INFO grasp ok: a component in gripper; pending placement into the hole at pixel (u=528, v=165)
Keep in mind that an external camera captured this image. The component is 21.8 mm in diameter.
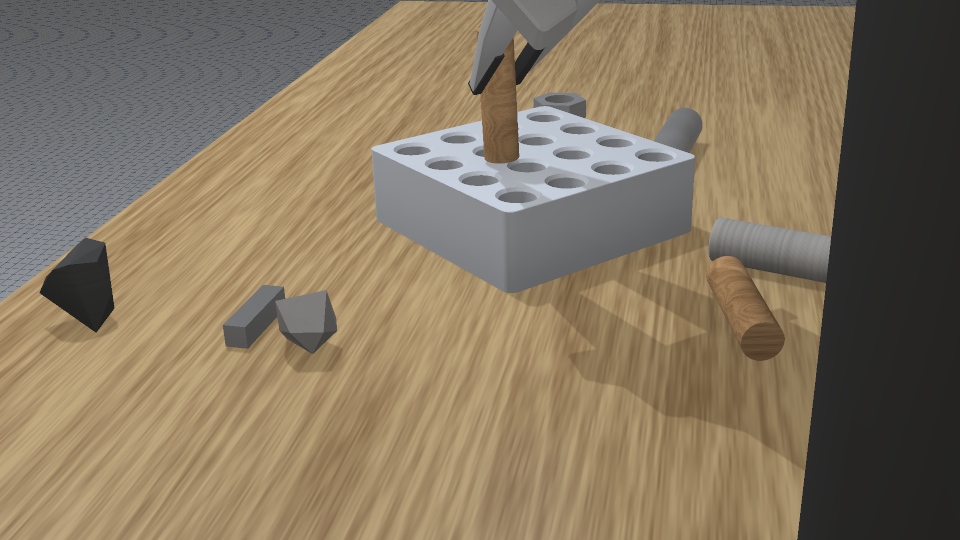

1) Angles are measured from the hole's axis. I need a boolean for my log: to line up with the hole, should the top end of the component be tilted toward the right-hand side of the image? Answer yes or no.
yes
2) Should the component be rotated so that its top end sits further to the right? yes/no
yes
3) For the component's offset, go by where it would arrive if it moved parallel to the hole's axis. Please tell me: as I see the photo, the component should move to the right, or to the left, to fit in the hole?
To the right
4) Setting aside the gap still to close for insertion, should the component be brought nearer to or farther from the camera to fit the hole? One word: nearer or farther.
nearer
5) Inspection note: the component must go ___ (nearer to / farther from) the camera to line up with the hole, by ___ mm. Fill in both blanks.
Nearer to, 5.9 mm
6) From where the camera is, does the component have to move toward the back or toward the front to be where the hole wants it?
front
